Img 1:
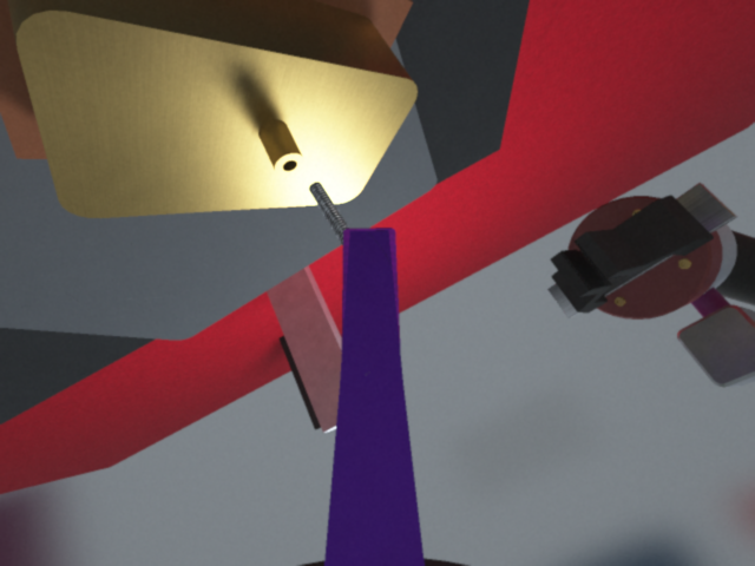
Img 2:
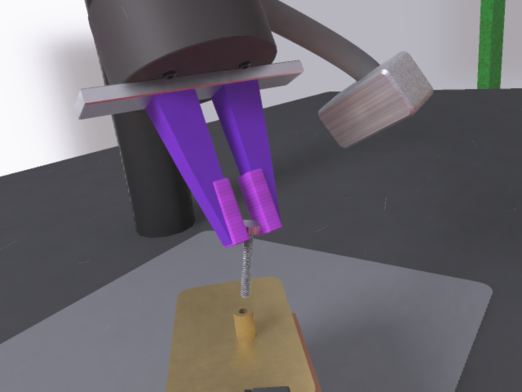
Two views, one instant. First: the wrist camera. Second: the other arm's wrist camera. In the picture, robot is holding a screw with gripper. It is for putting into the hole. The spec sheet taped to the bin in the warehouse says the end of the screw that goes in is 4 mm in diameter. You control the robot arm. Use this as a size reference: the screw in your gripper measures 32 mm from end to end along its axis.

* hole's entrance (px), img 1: (290, 165)
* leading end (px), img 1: (315, 186)
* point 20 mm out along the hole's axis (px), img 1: (317, 223)
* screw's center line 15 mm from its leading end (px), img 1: (338, 224)
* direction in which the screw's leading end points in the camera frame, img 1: [-0.47, -0.75, 0.47]
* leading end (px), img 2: (245, 295)
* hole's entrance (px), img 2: (243, 310)
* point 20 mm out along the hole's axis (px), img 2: (237, 270)
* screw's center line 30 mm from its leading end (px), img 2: (249, 229)
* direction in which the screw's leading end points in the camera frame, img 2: [-0.06, 0.97, 0.25]
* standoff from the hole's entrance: 9.3 mm
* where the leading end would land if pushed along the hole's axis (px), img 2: (247, 314)
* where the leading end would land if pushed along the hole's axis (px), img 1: (302, 161)
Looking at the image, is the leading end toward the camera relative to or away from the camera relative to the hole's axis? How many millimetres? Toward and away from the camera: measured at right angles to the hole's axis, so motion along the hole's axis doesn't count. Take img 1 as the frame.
away, 0.6 mm
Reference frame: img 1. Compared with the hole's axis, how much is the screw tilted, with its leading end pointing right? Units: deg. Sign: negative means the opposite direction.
-4
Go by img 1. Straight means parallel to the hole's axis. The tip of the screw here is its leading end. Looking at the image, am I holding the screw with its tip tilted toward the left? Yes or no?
Yes
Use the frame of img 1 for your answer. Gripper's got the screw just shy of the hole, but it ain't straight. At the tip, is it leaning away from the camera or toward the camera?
Away
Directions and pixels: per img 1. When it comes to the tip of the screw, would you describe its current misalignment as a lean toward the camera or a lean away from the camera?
Away
